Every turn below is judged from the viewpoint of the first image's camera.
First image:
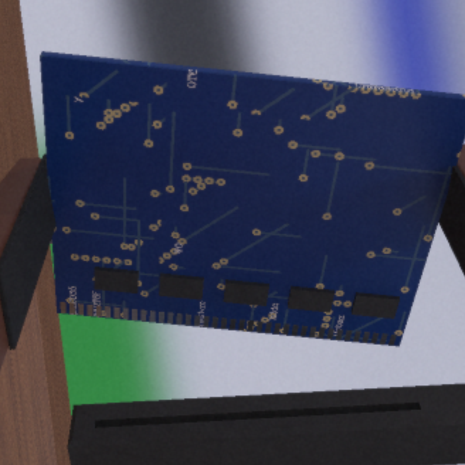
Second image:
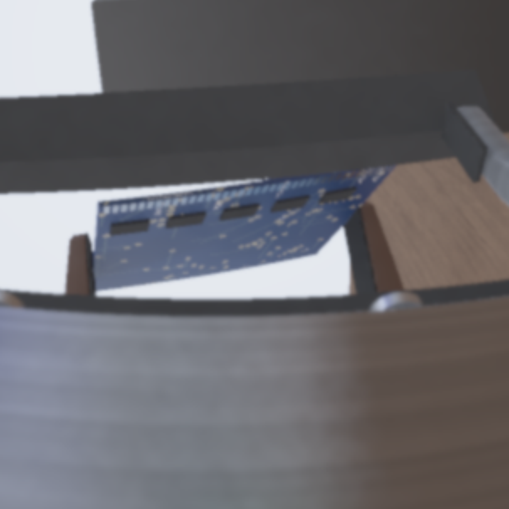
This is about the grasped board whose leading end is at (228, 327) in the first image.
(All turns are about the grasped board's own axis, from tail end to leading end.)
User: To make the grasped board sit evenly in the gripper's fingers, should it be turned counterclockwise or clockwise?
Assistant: Counterclockwise
